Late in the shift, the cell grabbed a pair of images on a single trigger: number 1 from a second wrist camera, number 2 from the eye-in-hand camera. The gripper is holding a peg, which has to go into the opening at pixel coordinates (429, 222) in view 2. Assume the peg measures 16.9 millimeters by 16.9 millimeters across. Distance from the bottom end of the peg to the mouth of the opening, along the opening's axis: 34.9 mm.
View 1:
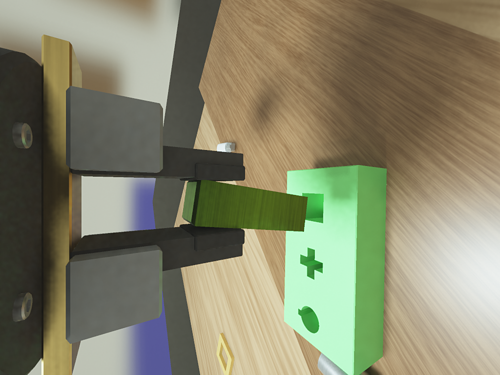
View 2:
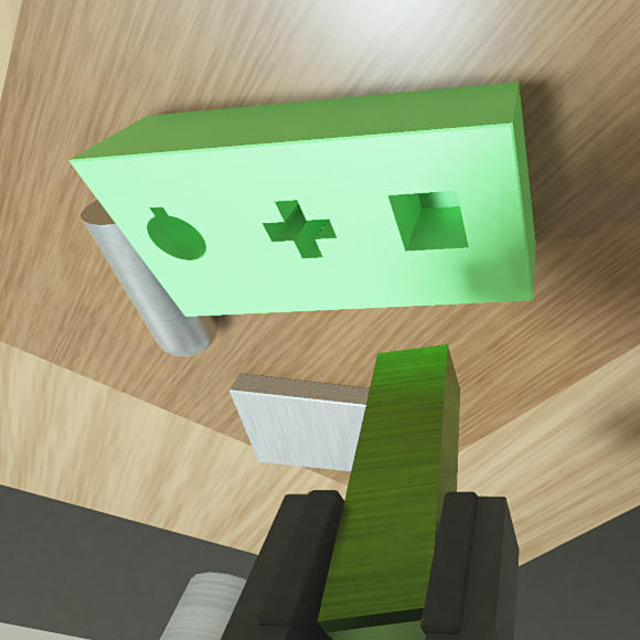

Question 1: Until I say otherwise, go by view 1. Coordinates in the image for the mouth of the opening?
(312,207)

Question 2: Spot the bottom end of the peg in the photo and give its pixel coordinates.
(295,212)

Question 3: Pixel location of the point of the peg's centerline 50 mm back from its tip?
(202,202)

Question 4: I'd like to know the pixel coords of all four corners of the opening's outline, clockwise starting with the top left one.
(302,192), (323,193), (323,223), (301,219)

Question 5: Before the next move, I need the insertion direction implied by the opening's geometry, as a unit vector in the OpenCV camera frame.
[0.85, 0.02, 0.52]

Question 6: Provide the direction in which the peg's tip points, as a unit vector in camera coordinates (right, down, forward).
[0.86, 0.14, 0.50]

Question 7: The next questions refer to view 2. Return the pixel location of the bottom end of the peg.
(421,368)

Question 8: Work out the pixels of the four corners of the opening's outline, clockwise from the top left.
(387,195), (456,190), (468,247), (405,251)

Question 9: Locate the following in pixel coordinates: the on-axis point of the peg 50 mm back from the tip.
(392,601)

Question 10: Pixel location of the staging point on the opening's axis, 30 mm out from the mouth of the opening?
(404,294)

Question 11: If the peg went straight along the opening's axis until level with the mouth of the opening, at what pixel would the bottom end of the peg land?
(444,278)

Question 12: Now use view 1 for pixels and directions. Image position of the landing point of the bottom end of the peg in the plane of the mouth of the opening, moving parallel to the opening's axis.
(338,210)

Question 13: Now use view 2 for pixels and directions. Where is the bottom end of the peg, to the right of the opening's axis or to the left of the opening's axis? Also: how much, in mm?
right, 9 mm

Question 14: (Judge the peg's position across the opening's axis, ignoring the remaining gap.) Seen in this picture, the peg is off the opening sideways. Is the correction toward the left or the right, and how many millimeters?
Toward the left, 9 mm

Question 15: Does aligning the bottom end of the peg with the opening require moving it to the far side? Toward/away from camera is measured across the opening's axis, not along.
no

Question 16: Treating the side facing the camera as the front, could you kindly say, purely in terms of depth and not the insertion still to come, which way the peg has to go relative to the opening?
Toward the front

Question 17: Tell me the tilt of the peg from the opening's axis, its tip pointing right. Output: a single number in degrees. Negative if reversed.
-6

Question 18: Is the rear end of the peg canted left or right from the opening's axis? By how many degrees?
right, 6°

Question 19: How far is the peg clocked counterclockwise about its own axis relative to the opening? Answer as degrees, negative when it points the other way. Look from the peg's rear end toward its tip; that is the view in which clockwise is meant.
0

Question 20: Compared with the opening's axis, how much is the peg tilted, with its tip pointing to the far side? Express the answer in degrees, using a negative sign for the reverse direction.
+4
